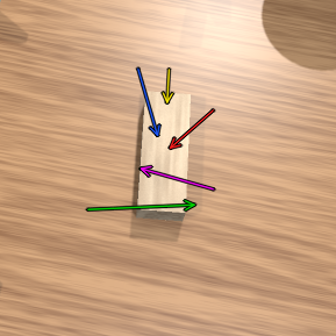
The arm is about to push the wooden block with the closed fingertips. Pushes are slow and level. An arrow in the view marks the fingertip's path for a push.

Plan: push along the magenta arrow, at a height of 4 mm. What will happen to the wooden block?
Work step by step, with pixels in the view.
The push goes from [213, 189] to [141, 168].
In the view, it goes mostly left.
The center of mass is at [163, 155].
The push's line passes below the center of mass.
Pushing left, below the center of mass, turns it clockwise.
Answer: It slides, and turns clockwise by about 55° (seen from above).
